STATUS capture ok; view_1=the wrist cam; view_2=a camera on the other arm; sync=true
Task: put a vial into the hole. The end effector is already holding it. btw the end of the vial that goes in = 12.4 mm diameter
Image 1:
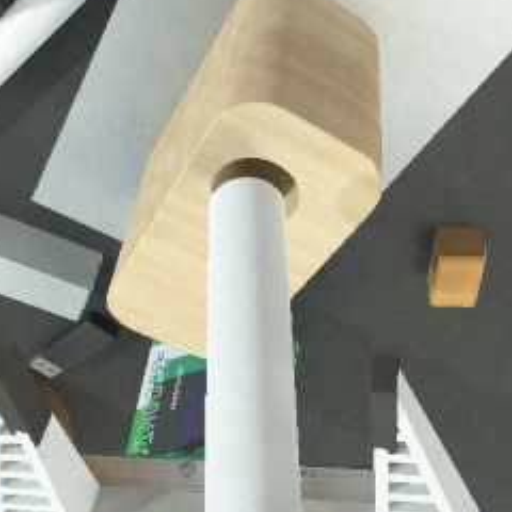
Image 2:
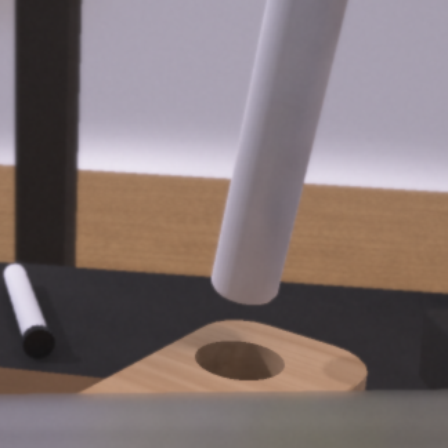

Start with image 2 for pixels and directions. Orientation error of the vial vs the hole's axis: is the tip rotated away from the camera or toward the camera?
Away

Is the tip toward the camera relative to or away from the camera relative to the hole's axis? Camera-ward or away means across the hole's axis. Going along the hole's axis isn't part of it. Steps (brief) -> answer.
Image 2: tip at [243, 289], hole at [239, 359]
Image 1: tip at [246, 201], hole at [255, 194]
Let g be the gap along the axis, d the offset away from image 2's camera, and s the offset to the right in image 2
s ≈ -0.4 mm
In image 2 it looks 12.9 mm out along the axis: 0.9 g + 0.43 d = 12.9
In image 1 it looks 1.3 mm out along the axis: 0.63 g - 0.77 d - 0.08 s = 1.3
Solving: g = 10.9 mm, d = 7.2 mm
Final answer: Away

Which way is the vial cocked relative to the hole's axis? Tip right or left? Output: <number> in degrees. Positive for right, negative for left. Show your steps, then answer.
Tip at [243, 289]
50 mm back along its center line: [303, 17]
If it were straight, that would be at [267, 11]
The difference has a component of 35.4 px right
At about 6.19 px/mm, that's 35.4 / 6.19 = 5.7 mm
Its rear end leans asin(5.7 / 50) = 7° that way, so its tip points left
Final answer: -7
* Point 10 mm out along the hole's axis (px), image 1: [249, 231]
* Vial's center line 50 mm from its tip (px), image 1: [252, 487]
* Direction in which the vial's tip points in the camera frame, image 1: [-0.03, -0.85, 0.53]
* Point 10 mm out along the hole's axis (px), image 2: [244, 308]
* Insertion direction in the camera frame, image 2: [-0.05, 0.96, 0.28]
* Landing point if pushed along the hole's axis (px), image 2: [238, 343]
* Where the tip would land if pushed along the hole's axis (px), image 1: [253, 161]

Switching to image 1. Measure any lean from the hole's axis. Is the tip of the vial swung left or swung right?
It's swung left.

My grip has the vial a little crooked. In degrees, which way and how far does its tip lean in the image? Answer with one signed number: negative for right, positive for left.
7°
